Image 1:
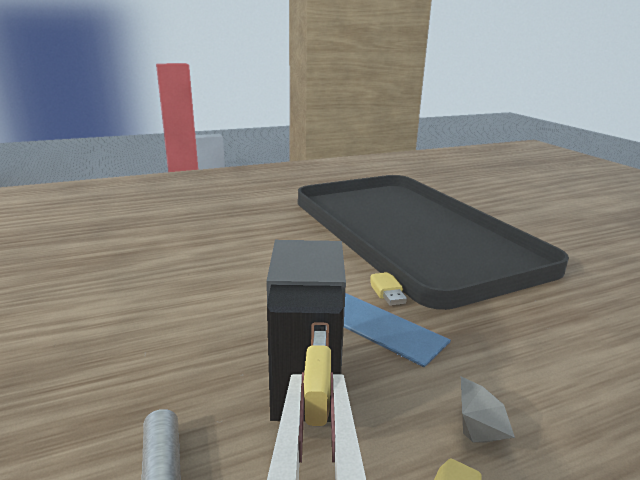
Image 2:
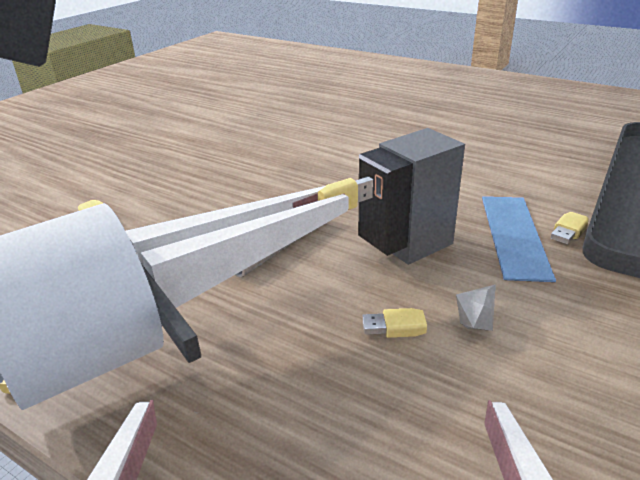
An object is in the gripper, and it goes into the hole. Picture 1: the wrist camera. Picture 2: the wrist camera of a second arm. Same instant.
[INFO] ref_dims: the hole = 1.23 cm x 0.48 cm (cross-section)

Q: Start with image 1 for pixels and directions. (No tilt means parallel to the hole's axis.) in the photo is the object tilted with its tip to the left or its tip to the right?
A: right
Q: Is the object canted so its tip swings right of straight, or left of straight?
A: Right
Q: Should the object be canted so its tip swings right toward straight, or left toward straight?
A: Left
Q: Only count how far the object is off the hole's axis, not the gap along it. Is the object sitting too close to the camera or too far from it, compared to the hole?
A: Too close
